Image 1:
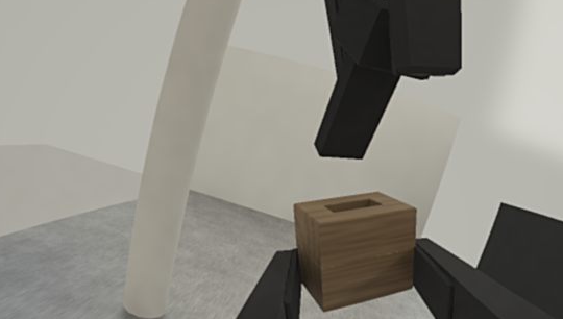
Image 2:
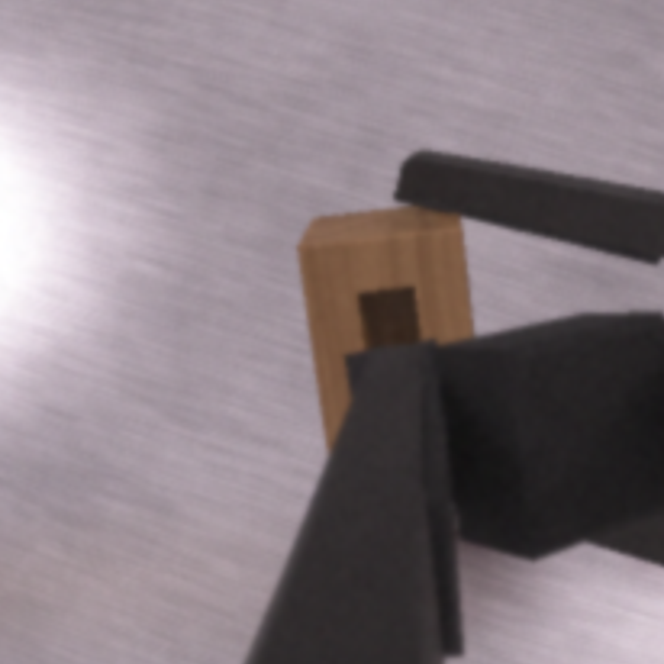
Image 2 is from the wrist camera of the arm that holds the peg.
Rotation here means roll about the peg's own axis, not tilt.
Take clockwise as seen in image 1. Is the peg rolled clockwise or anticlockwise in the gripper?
Anticlockwise
